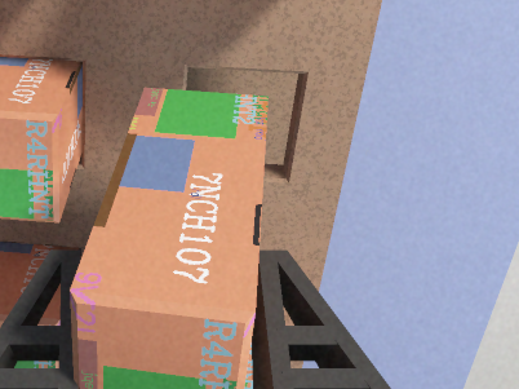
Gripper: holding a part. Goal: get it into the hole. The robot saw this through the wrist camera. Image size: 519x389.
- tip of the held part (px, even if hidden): [201, 144]
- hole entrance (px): [238, 126]
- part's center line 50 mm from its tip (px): [163, 339]
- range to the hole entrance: 15.1 cm
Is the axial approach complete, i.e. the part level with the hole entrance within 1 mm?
no
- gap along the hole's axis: 17.5 mm
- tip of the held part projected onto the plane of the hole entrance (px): [201, 107]
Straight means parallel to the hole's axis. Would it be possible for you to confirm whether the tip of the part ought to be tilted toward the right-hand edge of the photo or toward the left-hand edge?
It ought to be tilted toward the left-hand edge.
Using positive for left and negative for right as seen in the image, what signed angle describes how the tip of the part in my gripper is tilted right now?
-6°
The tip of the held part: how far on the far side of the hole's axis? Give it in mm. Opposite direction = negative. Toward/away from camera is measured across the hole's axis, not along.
-4.4
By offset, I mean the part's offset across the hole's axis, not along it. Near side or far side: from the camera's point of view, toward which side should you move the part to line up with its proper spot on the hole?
Far side
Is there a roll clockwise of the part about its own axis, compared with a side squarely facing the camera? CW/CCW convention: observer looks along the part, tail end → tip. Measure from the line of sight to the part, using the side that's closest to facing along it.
no
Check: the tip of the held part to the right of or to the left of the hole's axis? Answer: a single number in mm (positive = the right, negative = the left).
-6.8
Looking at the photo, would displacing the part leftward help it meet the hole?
No
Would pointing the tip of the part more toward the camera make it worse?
Yes
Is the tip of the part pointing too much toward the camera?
Yes
